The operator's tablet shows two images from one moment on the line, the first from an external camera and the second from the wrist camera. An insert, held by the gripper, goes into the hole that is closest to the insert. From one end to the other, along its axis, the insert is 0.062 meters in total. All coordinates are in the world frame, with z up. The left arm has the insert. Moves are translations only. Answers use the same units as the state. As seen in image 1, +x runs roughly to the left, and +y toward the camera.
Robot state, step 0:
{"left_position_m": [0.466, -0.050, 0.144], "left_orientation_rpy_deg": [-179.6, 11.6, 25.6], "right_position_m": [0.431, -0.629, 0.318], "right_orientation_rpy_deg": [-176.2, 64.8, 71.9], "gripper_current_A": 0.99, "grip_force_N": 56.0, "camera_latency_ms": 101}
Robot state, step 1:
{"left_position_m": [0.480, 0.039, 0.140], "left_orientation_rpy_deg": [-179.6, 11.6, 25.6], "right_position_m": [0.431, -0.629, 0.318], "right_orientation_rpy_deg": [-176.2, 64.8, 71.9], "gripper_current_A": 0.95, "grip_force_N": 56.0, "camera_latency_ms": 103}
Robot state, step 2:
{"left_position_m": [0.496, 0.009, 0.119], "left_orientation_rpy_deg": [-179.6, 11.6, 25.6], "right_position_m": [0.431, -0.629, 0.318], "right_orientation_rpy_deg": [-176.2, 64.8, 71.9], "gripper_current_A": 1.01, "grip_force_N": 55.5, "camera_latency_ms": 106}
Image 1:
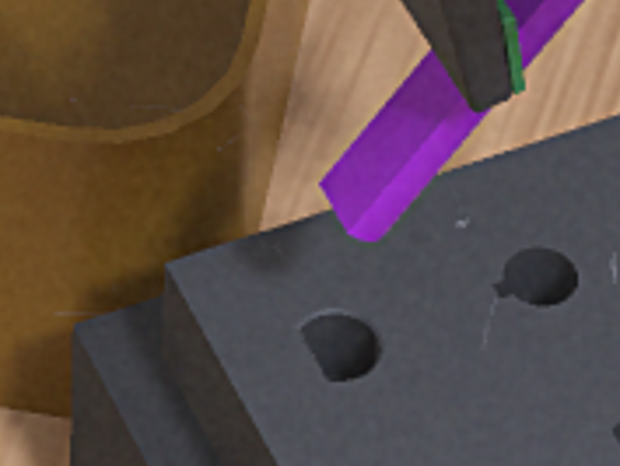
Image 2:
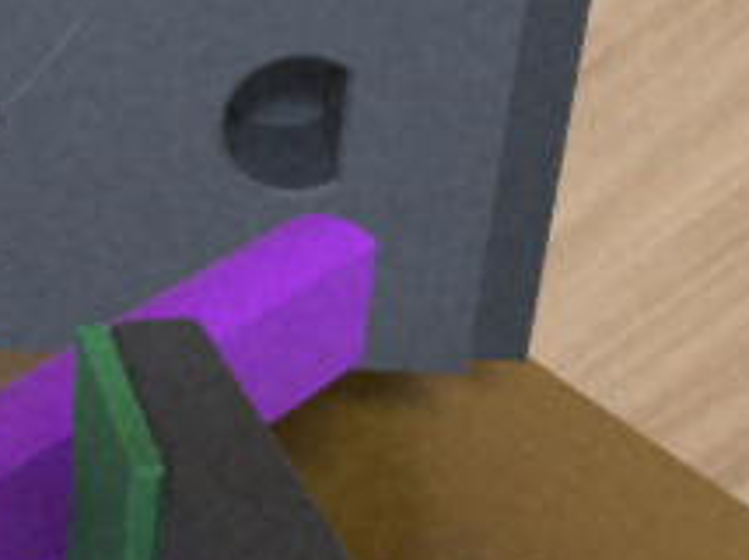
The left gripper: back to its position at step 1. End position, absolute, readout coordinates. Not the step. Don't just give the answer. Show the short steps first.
Now at [0.496, 0.009, 0.119]
Move by [-0.016, 0.030, 0.021]
x: 0.496 - 0.016 = 0.480
y: 0.009 + 0.030 = 0.039
z: 0.119 + 0.021 = 0.140
=> [0.480, 0.039, 0.140]
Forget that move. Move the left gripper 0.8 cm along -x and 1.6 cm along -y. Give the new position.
[0.488, -0.007, 0.119]
